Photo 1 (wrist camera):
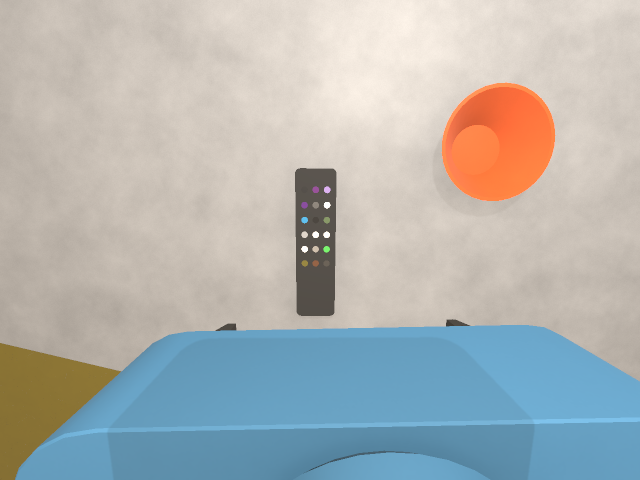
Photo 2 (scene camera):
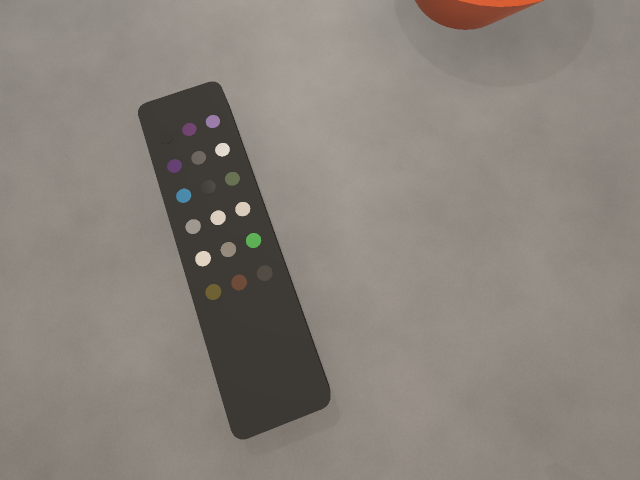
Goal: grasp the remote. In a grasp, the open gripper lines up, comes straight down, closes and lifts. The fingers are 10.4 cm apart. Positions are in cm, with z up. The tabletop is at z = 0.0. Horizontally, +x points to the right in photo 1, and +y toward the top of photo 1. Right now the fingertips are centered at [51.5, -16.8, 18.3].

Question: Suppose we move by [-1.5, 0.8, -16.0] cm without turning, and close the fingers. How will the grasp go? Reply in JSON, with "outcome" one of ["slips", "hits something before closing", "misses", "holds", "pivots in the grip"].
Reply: {"outcome": "misses"}

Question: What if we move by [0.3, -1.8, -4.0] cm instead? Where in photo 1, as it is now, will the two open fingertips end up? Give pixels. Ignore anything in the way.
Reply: [260, 323] and [419, 320]

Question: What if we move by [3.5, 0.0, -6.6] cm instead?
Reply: [310, 284] and [451, 281]

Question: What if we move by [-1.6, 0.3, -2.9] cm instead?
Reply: [224, 300] and [397, 297]

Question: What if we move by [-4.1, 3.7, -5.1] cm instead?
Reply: [193, 237] and [351, 234]

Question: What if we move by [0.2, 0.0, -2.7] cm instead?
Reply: [253, 306] and [428, 303]

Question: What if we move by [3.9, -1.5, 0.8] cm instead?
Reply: [315, 365] and [533, 361]

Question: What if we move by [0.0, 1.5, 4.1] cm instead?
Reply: [196, 349] and [506, 342]

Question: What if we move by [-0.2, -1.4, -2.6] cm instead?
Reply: [247, 329] and [420, 325]
